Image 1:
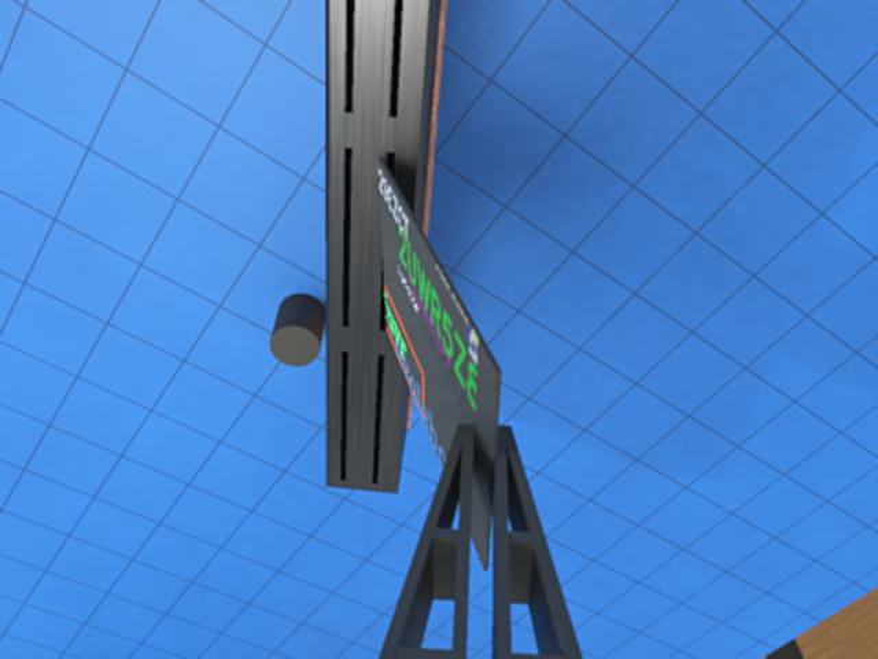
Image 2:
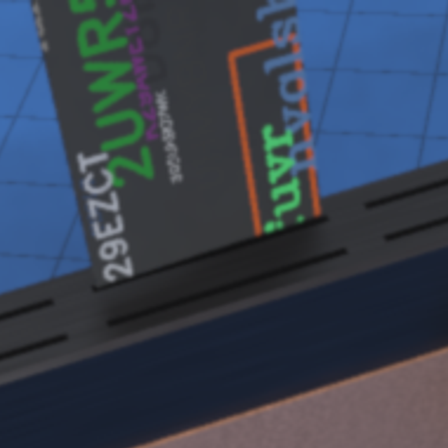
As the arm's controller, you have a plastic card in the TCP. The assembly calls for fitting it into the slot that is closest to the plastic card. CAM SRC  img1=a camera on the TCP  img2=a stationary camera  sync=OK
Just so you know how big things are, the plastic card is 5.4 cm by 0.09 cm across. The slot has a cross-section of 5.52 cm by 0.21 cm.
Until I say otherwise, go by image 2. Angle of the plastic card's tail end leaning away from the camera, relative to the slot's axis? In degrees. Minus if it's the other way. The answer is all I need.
20
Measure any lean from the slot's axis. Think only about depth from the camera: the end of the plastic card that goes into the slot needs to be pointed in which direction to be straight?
Away from the camera
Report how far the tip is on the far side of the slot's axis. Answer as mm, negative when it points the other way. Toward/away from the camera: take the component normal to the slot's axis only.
-0.5
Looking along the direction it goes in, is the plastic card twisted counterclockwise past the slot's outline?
Yes.
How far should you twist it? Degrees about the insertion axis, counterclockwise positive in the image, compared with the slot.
-5
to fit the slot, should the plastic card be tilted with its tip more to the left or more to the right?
left
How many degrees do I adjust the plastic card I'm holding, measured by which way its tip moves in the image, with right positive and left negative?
-4°
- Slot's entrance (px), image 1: [386, 248]
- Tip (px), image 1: [384, 250]
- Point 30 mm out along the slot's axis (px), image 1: [371, 307]
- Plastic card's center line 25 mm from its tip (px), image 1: [407, 301]
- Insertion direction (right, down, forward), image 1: [0.06, -0.56, 0.82]
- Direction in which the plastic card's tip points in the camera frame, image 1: [-0.29, -0.58, 0.76]
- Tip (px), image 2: [211, 249]
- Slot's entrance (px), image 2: [211, 253]
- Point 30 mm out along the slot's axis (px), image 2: [201, 146]
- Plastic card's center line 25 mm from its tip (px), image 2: [191, 140]
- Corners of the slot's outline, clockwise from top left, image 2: [92, 285], [325, 215], [328, 221], [94, 292]
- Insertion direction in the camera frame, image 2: [0.05, 0.55, 0.83]
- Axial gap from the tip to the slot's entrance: 1.6 mm
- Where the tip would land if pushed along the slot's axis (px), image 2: [211, 254]
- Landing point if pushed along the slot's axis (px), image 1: [384, 247]
